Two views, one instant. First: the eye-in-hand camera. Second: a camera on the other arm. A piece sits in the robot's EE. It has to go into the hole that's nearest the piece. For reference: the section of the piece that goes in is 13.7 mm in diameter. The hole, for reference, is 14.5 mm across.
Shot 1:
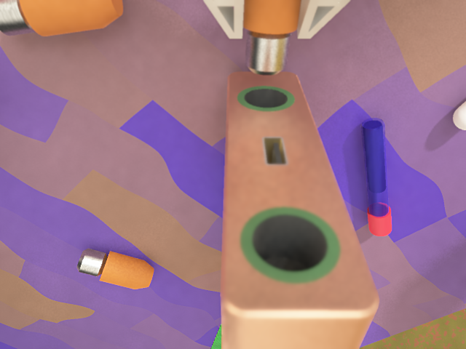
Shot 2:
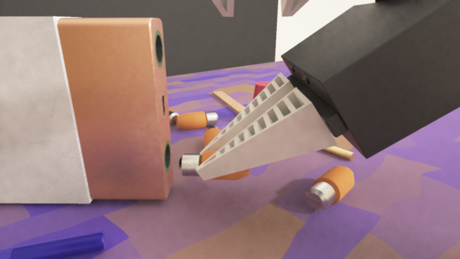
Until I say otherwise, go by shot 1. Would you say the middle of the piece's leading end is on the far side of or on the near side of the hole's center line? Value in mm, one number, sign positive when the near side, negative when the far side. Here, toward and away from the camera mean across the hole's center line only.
-5.9

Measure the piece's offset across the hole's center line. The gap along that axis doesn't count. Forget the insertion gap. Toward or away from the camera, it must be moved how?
Toward the camera

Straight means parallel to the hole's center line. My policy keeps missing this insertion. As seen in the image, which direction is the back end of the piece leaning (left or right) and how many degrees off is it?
Right, 2.3 degrees

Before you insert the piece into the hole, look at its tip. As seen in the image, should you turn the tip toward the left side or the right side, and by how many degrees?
The right side, 2.3 degrees

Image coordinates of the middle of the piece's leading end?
(264, 69)

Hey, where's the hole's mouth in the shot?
(265, 98)

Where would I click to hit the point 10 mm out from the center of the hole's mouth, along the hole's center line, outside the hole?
(267, 68)

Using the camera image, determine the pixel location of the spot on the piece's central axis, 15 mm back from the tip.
(269, 22)

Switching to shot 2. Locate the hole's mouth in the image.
(167, 156)

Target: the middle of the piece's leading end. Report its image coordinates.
(180, 164)

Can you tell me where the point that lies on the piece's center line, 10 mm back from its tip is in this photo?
(196, 164)

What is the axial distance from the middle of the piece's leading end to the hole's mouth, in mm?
7.4

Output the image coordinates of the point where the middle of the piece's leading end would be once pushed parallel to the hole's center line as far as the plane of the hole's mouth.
(168, 164)

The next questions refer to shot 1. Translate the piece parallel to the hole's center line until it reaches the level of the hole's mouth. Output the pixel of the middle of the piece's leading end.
(263, 90)

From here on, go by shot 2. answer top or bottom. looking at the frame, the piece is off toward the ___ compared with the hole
bottom

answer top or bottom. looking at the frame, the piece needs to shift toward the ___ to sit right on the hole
top
